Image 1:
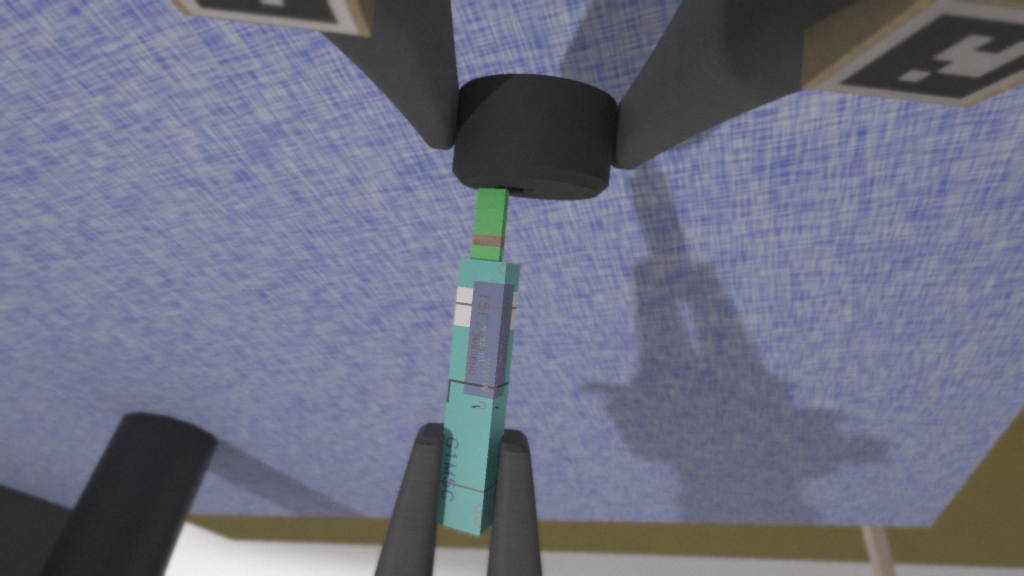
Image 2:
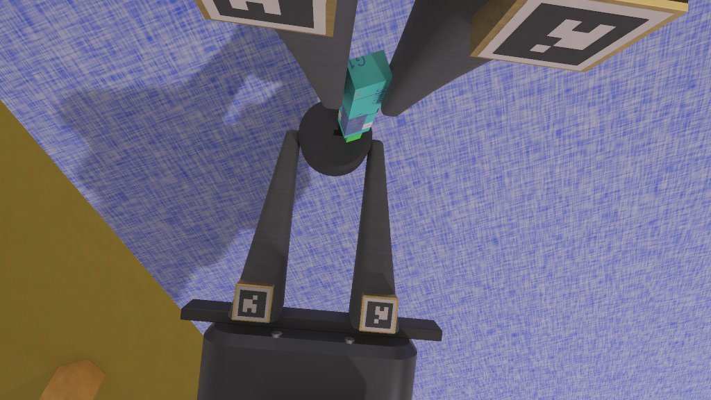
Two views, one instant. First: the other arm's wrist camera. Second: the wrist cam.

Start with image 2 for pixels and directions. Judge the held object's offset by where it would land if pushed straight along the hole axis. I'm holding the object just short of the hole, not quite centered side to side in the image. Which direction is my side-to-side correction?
Leftward.

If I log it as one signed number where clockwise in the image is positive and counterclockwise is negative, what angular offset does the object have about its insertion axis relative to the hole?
-24.6°

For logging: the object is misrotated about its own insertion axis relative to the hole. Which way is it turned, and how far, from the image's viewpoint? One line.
counterclockwise 24.6 degrees

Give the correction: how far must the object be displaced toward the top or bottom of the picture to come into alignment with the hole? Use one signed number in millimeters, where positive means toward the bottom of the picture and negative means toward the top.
-3 mm

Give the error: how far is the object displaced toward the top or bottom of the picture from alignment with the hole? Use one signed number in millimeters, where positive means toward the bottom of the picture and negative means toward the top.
+3 mm

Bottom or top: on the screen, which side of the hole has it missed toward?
bottom
